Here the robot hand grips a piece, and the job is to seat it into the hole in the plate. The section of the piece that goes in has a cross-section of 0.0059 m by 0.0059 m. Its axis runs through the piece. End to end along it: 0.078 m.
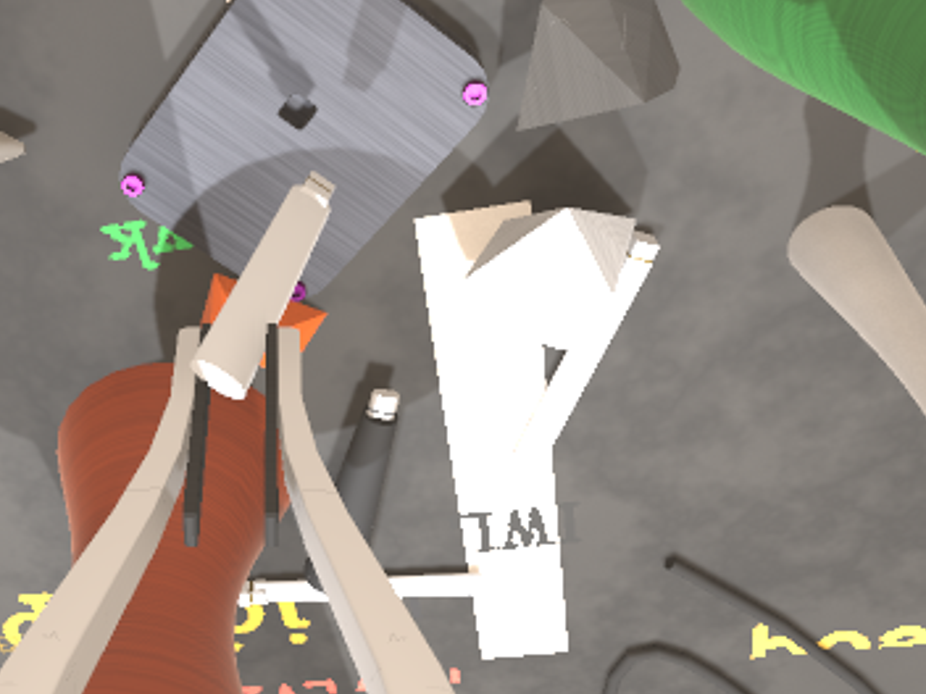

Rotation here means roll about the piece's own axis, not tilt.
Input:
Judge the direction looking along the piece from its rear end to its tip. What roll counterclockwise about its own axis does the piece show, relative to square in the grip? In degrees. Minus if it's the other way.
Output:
-32
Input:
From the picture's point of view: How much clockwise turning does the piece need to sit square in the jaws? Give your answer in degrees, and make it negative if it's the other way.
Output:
-32
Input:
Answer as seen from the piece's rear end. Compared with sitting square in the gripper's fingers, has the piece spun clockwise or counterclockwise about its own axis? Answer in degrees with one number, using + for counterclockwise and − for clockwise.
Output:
-32
